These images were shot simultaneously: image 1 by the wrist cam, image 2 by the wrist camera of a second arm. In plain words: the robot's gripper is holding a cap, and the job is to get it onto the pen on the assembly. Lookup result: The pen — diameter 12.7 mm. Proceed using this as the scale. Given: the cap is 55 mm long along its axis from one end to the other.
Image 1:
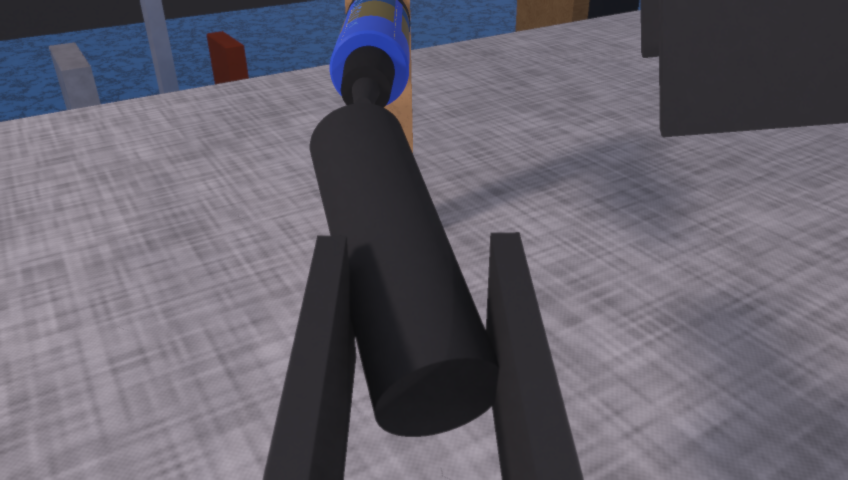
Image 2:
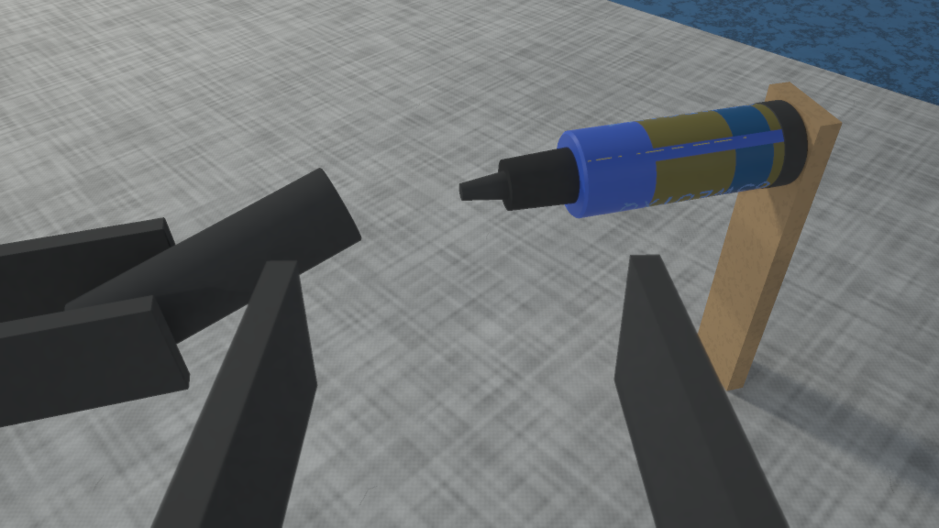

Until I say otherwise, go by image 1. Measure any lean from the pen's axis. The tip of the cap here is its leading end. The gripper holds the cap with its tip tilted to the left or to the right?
The tip is tilted to the left.

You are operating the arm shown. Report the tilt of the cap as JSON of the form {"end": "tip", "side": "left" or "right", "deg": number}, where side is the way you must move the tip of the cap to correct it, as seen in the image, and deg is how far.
{"end": "tip", "side": "right", "deg": 17}

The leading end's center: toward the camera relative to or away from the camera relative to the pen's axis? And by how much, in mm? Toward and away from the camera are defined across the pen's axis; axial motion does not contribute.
toward, 2.2 mm

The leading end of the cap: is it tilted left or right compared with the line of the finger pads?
left

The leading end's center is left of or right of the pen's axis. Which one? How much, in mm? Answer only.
right, 0.1 mm

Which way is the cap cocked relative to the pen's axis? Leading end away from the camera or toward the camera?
toward

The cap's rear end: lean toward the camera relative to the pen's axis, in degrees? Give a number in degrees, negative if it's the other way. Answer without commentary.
-11
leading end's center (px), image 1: (357,142)
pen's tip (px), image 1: (363,105)
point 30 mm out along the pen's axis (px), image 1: (352,163)
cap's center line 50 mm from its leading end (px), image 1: (430,368)
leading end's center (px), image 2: (341,203)
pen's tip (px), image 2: (460,192)
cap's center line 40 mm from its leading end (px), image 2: (164,301)
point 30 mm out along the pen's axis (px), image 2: (321,213)
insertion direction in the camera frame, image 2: [0.97, -0.17, 0.17]
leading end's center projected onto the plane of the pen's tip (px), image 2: (461,185)
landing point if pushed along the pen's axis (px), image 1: (365,96)
